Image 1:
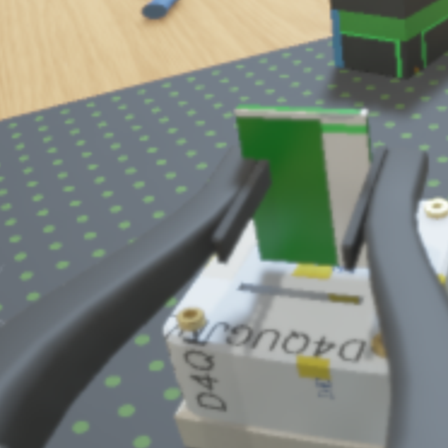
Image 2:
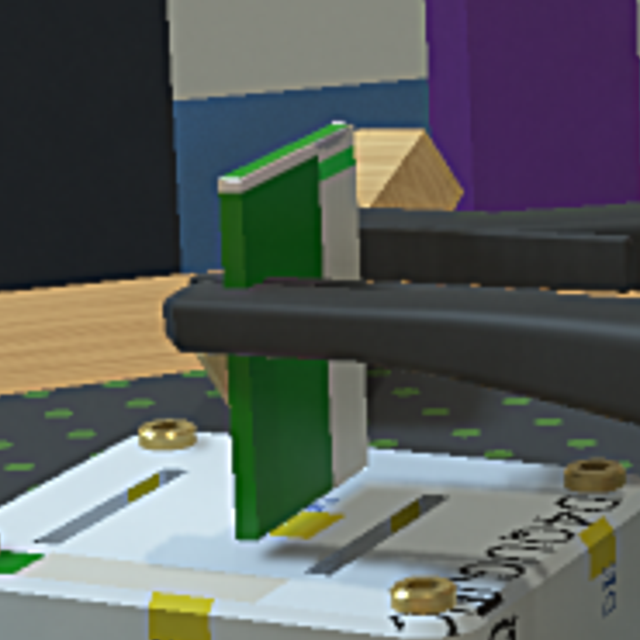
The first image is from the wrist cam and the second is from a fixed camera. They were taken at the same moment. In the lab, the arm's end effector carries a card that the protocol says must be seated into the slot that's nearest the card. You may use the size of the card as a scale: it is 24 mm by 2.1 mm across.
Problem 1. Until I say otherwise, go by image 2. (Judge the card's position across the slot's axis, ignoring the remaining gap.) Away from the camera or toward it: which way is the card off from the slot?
away
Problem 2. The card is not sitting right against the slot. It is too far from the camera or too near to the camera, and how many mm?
Too far from the camera, by 5.2 mm.
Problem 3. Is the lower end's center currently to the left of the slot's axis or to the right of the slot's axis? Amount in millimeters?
left, 6.5 mm
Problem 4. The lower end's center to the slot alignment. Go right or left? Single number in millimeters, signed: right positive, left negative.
6.5
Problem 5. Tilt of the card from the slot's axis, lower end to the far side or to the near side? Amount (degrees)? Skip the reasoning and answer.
0°
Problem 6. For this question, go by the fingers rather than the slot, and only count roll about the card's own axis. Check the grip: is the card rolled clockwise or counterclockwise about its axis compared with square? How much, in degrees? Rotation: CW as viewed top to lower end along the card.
clockwise, 3°
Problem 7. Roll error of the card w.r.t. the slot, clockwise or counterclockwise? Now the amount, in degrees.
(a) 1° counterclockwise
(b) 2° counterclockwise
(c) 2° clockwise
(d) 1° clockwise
b
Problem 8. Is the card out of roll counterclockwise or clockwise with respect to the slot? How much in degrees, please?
counterclockwise, 2°
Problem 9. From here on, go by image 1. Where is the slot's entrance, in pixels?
(299, 293)
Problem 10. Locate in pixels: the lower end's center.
(320, 263)
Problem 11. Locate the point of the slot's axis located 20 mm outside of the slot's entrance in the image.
(283, 200)
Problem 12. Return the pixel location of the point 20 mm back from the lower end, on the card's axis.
(307, 171)
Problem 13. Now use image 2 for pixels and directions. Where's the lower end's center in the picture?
(304, 503)
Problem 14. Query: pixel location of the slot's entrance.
(379, 533)
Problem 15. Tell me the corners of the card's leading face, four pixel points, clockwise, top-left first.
(236, 540), (347, 465), (368, 467), (258, 543)
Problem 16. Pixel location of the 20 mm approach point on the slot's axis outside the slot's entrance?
(369, 311)
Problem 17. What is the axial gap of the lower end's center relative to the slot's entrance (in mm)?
1.5 mm
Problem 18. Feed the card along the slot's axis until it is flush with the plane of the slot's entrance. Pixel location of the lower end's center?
(305, 519)
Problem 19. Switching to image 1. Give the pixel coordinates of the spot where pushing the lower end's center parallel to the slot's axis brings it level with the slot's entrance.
(321, 269)
